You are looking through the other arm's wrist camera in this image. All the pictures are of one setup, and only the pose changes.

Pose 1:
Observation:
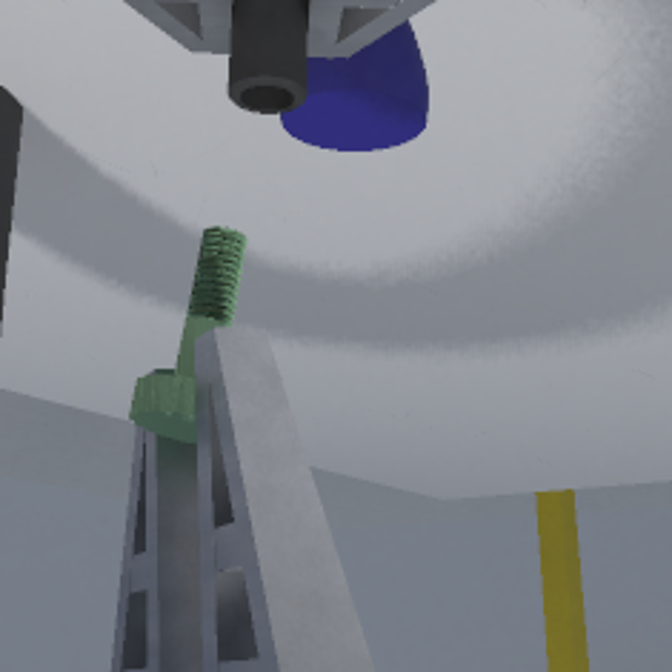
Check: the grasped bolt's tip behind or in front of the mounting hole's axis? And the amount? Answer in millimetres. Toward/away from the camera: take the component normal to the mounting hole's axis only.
behind, 6.0 mm

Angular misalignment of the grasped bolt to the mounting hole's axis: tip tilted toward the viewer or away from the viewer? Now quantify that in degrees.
away, 0.9°

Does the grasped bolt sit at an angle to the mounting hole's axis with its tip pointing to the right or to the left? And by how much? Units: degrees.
right, 7.4°

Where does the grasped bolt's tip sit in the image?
[225, 235]

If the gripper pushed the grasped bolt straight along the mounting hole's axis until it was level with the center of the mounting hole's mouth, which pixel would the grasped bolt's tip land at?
[231, 121]

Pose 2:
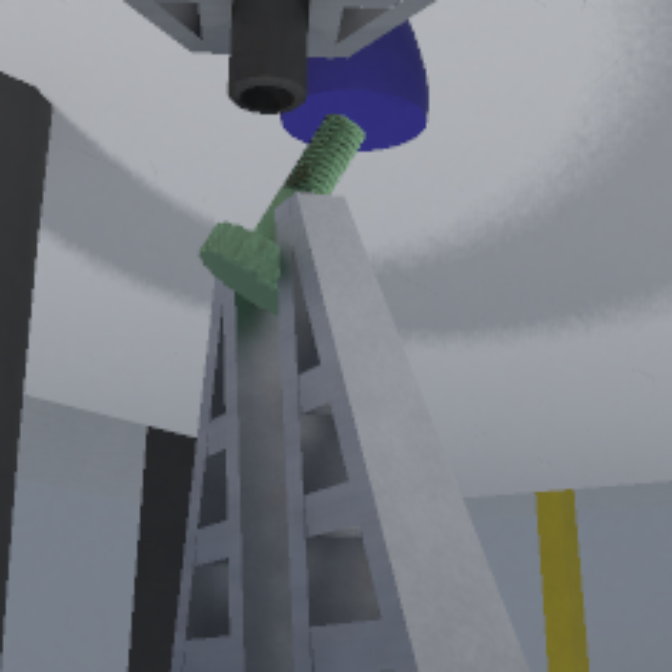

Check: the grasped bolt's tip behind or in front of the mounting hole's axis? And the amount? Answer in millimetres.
behind, 3.1 mm

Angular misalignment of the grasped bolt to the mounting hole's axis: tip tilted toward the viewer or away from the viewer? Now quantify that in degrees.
toward, 1.0°

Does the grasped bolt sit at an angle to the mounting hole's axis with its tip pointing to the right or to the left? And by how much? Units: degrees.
right, 28.8°

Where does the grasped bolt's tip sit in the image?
[345, 126]

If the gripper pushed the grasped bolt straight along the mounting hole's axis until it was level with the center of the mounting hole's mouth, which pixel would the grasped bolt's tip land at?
[345, 113]
